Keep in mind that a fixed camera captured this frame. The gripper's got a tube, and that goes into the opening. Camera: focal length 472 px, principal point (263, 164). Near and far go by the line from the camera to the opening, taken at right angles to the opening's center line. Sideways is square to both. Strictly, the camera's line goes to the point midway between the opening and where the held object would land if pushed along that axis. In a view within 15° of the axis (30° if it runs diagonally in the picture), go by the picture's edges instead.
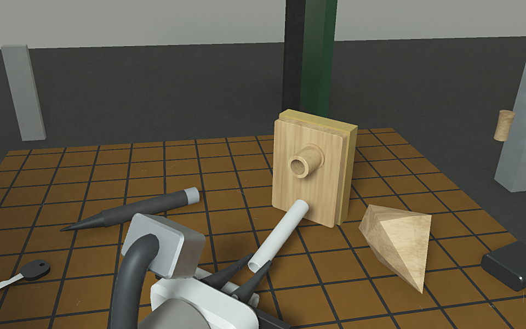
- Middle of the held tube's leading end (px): (301, 205)
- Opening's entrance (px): (297, 167)
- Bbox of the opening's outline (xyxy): [290, 159, 304, 174]
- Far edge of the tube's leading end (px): (297, 208)
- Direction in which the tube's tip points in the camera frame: [0.52, -0.56, 0.65]
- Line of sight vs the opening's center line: 38 deg
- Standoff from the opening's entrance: 4.0 mm
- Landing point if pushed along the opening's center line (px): (304, 203)

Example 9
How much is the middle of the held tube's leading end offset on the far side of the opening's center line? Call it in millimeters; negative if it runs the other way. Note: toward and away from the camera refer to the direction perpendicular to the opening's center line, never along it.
20.5

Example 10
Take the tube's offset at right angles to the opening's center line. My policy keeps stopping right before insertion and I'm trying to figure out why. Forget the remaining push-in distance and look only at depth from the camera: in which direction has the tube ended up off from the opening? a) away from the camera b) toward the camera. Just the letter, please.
a

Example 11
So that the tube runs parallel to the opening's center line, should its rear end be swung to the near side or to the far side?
Near side

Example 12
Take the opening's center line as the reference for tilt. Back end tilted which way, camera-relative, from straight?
Away from the camera.

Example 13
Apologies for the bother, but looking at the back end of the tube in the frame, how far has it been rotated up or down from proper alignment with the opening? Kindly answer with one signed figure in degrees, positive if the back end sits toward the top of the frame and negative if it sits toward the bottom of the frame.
-9°

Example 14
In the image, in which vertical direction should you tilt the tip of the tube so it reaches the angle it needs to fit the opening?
Down
